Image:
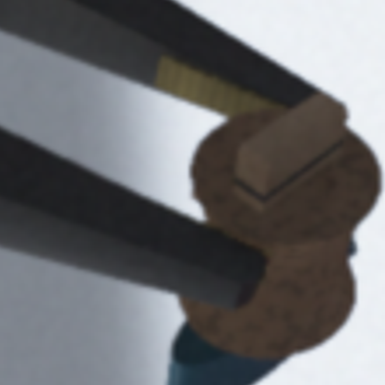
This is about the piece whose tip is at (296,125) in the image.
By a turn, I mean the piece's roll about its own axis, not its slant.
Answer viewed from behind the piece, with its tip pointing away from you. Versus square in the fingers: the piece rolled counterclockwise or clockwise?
counterclockwise
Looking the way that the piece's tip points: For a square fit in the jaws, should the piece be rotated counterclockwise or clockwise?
clockwise
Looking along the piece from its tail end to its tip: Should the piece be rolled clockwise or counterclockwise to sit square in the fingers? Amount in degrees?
clockwise, 19.1 degrees
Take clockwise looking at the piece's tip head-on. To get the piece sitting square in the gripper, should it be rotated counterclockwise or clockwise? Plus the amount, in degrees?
counterclockwise, 19.1 degrees
